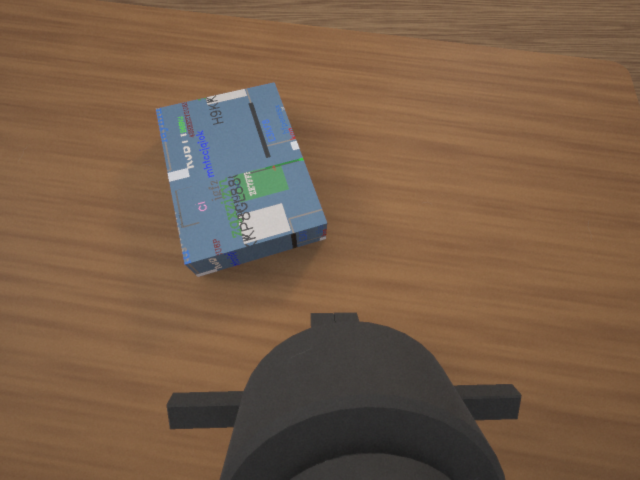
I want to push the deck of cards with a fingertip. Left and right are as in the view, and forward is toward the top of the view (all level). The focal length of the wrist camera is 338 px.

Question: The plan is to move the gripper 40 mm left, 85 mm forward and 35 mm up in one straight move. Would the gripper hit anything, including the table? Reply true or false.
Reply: false
